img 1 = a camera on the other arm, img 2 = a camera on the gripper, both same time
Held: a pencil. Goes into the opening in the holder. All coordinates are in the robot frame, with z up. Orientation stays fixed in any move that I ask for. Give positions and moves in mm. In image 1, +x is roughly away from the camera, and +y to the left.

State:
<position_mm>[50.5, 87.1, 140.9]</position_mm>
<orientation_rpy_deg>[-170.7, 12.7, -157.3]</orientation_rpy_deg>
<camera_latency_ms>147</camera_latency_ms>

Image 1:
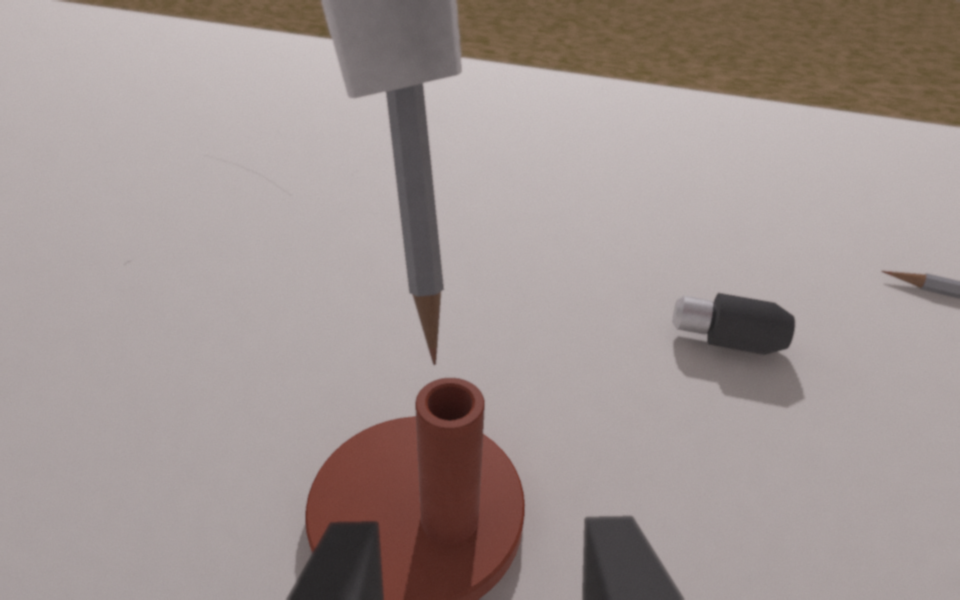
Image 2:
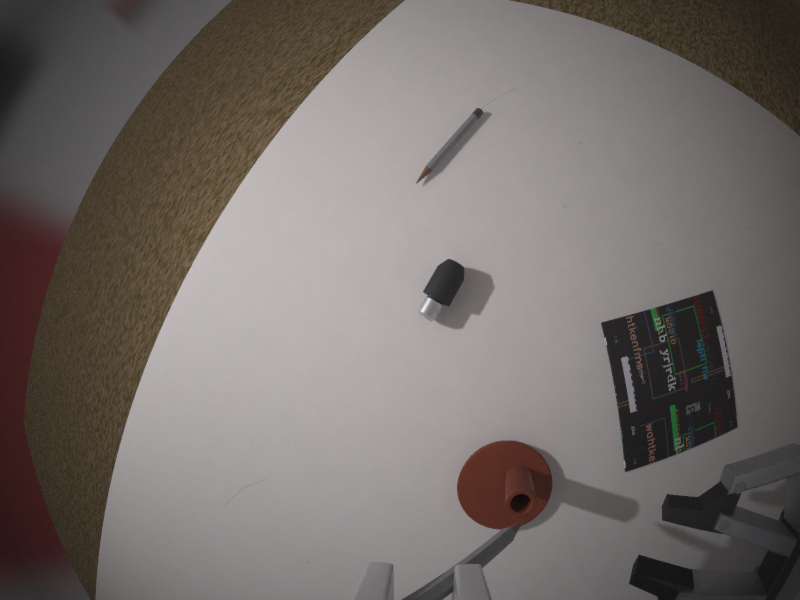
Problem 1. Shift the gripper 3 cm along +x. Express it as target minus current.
[30.0, 0.0, 0.0]
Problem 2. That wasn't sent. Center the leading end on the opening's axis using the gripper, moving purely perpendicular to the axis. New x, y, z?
[52.6, 84.1, 140.9]
